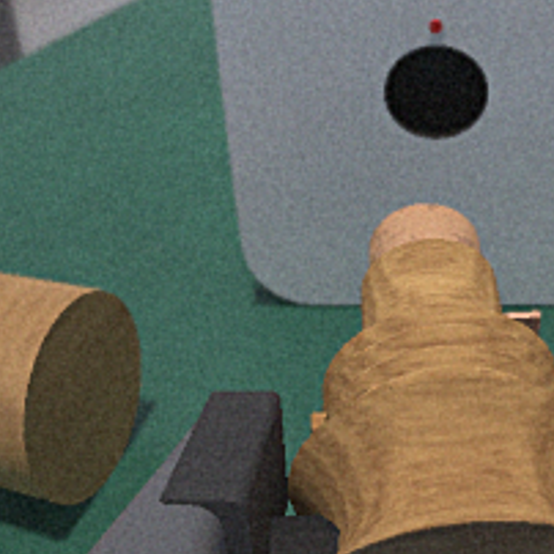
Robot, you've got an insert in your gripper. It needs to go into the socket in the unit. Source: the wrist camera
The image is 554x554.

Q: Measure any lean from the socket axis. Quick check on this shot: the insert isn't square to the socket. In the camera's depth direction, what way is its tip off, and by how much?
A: Toward the camera, 7°
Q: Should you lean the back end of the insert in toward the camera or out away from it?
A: toward
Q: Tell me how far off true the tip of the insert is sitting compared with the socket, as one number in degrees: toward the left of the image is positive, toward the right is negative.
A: 5°
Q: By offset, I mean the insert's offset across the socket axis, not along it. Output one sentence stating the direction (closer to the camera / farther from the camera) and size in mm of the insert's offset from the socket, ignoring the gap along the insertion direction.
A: The insert is 9 mm farther from the camera.
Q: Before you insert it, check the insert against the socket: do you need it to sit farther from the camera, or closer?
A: Closer
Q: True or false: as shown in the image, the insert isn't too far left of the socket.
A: False
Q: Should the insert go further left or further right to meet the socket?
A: right
